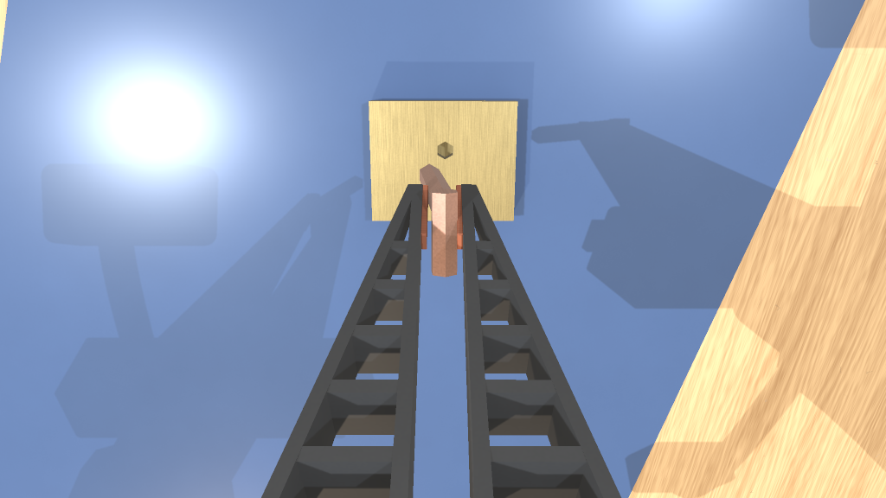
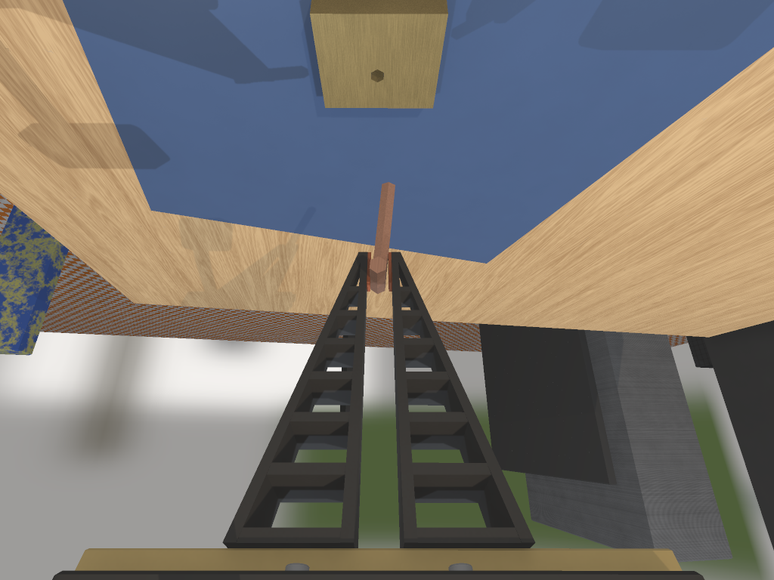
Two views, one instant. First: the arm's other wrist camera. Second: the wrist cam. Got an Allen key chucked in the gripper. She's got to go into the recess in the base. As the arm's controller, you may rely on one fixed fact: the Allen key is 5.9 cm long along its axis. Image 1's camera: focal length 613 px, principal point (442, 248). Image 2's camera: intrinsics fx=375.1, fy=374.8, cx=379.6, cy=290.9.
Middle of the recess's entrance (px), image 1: (445, 150)
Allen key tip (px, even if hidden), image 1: (429, 174)
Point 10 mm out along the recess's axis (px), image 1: (445, 152)
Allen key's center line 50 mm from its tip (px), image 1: (442, 202)
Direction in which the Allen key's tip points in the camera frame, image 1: [-0.10, -0.27, 0.96]
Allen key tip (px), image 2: (388, 186)
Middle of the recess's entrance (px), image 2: (377, 76)
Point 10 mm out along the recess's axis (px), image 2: (377, 88)
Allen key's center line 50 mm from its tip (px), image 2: (379, 273)
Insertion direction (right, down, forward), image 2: [0.00, -0.93, 0.37]
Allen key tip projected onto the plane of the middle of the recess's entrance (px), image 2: (387, 76)
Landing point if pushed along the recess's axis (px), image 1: (432, 149)
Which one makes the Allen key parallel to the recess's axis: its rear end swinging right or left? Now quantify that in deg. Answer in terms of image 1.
Left, 5°
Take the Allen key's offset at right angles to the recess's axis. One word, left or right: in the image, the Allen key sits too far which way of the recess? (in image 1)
left
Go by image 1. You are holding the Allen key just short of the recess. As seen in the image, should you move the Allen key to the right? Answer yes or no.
Yes
